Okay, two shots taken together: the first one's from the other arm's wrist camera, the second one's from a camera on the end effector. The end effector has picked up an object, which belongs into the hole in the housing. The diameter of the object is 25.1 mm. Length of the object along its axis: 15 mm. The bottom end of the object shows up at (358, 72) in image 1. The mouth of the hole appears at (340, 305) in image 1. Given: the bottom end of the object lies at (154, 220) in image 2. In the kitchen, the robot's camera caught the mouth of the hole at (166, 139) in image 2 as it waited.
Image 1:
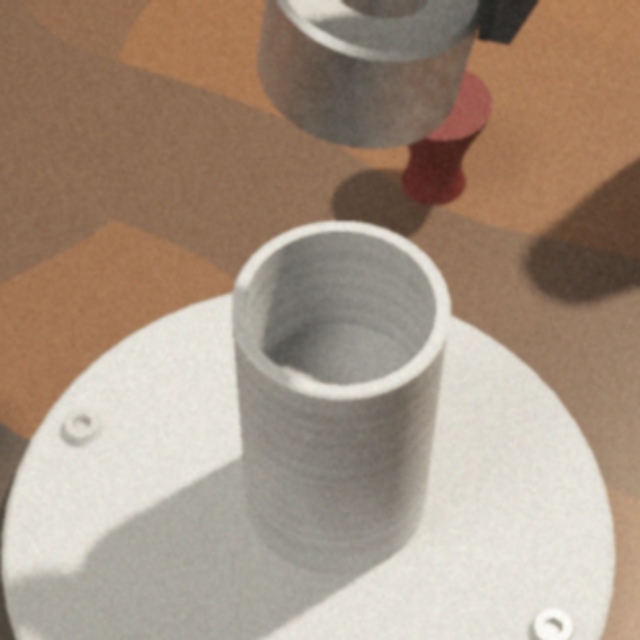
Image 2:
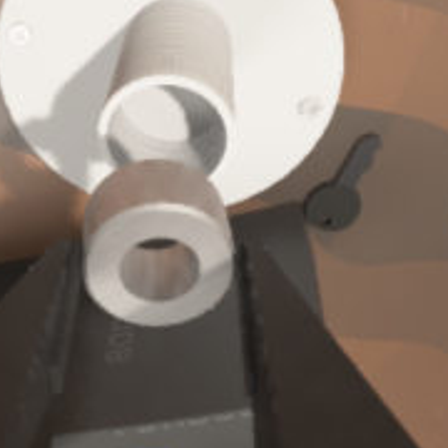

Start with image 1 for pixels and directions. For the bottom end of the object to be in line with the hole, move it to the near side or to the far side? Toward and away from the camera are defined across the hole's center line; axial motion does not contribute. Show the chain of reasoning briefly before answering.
Image 1: leading end at (358, 72), hole at (340, 305)
Image 2: leading end at (154, 220), hole at (166, 139)
Let g be the gap along the axis, d the offset away from image 1's camera, and s the offset to the right in image 1
s ≈ 1.4 mm
In image 1 it looks 28.5 mm out along the axis: 0.6 g + 0.8 d = 28.5
In image 2 it looks 14.6 mm out along the axis: 0.5 g - 0.83 d - 0.24 s = 14.6
Solving: g = 39.6 mm, d = 5.9 mm
Answer: Near side

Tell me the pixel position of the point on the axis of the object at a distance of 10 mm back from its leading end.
(371, 10)

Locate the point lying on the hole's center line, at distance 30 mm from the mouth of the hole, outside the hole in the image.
(344, 163)

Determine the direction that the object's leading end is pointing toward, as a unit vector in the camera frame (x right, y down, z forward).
[-0.15, 0.51, 0.85]

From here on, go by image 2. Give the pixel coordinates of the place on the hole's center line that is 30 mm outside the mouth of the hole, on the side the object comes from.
(157, 215)

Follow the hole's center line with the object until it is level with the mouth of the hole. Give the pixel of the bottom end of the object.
(167, 115)

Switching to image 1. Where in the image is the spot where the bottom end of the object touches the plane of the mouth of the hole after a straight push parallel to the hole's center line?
(351, 273)
